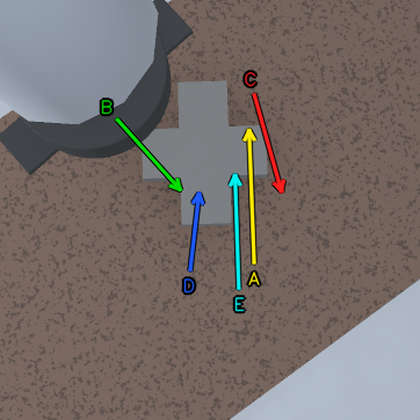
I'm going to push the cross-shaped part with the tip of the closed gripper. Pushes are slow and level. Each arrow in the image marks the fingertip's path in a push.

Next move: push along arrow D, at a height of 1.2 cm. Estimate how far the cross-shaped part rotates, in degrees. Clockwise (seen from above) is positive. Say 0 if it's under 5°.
0
